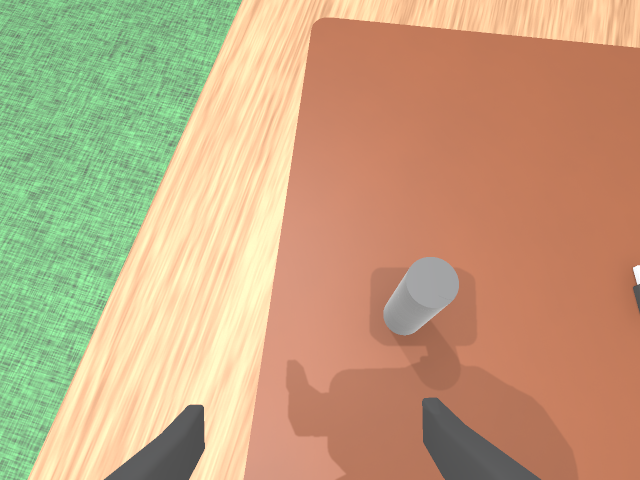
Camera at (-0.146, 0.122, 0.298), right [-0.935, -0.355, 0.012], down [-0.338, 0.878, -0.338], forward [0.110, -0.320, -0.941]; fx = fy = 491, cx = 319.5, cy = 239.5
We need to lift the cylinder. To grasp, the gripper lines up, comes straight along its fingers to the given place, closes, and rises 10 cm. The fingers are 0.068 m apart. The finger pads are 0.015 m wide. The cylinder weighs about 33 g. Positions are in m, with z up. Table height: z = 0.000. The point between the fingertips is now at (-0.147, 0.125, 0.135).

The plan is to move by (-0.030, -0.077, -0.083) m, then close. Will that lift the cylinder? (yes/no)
yes

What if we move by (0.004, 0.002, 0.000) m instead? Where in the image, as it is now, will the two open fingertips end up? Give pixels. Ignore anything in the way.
(191, 429) and (410, 423)

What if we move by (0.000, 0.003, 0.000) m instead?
(199, 438) and (419, 432)
